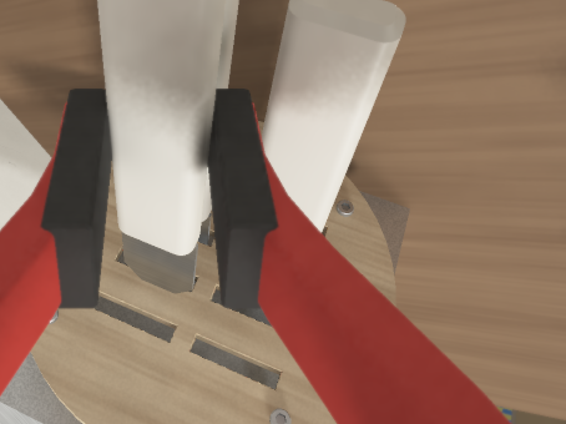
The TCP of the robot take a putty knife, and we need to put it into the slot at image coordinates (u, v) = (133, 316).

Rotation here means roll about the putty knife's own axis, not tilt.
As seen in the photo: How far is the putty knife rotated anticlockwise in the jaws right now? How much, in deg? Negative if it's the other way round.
-24
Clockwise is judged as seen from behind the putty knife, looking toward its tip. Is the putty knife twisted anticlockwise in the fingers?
No
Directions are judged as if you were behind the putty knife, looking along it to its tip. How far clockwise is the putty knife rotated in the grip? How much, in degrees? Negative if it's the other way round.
24
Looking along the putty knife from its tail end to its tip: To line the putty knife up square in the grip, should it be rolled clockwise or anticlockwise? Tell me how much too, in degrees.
24 degrees anticlockwise
